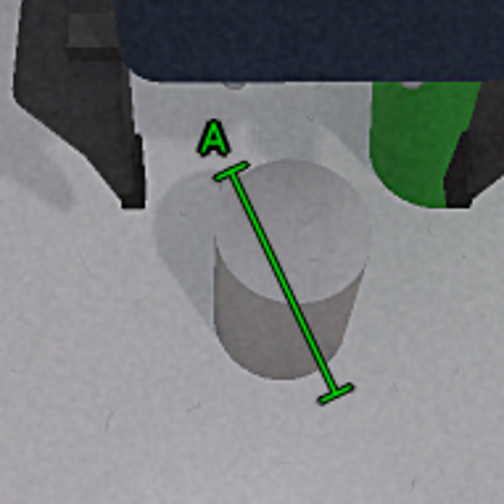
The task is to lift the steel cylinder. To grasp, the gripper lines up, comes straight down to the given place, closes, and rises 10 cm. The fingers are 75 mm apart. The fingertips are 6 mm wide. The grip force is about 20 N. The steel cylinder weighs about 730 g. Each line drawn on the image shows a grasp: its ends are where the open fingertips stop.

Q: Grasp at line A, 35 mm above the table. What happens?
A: It's held firmly, and lifts cleanly.
